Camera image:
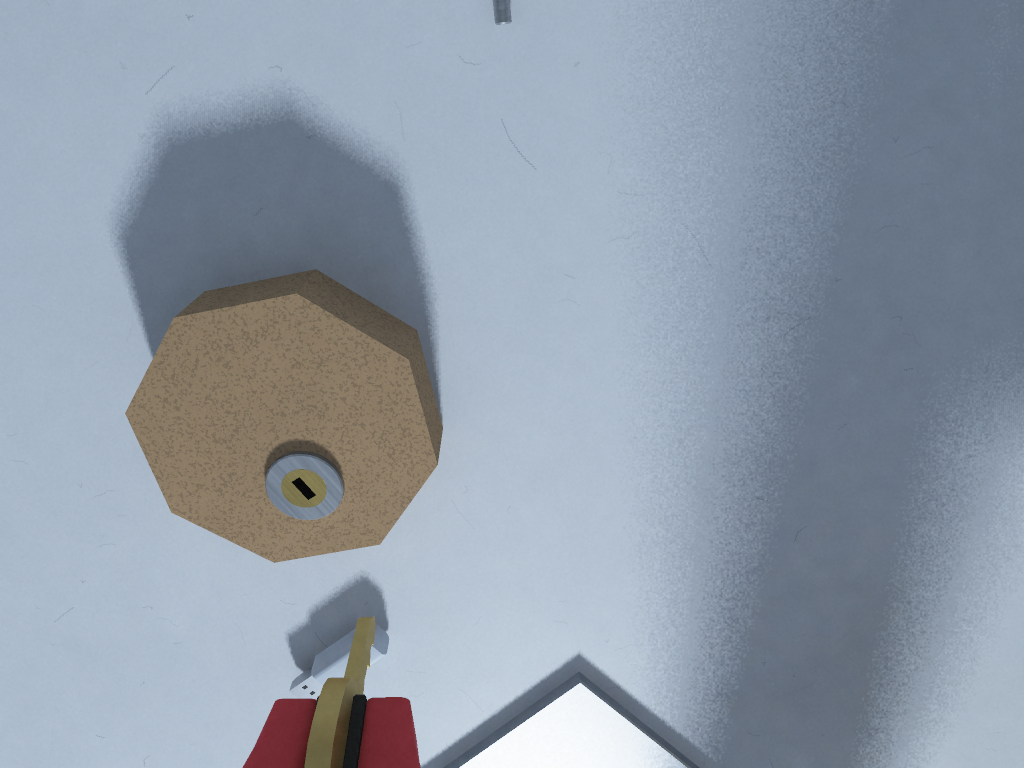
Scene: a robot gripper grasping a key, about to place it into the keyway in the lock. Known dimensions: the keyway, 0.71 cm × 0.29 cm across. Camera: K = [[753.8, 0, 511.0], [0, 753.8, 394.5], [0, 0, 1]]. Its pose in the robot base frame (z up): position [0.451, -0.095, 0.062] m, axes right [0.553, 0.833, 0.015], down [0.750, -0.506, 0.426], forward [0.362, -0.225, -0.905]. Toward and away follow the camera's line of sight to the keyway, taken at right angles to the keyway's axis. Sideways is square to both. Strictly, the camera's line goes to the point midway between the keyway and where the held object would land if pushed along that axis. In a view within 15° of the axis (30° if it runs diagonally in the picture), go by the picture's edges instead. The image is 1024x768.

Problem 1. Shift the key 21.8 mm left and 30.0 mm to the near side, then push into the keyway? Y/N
No. That move goes the wrong way. Turn the key 33 degrees counterclockwise, as seen from its back end. Shift the key 21.8 mm left and 30.0 mm to the far side. Then slide it straight in.

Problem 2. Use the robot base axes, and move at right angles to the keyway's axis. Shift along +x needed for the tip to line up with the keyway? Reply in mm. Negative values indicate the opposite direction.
-0.4

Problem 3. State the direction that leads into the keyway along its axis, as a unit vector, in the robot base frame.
[0.00, 0.00, -1.00]

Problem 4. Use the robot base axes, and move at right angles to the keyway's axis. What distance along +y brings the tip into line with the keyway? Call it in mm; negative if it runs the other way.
-37.1

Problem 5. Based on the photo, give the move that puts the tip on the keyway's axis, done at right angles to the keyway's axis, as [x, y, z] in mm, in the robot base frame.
[-0.4, -37.1, 0.0]

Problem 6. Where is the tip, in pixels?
[368, 621]

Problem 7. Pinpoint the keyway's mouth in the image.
[303, 488]

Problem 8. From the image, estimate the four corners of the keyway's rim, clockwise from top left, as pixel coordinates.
[291, 481], [299, 476], [316, 495], [308, 500]

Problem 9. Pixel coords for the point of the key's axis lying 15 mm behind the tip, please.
[354, 688]

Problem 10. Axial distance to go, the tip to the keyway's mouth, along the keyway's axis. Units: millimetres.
75.1 mm

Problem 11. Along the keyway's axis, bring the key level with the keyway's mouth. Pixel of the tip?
[413, 422]
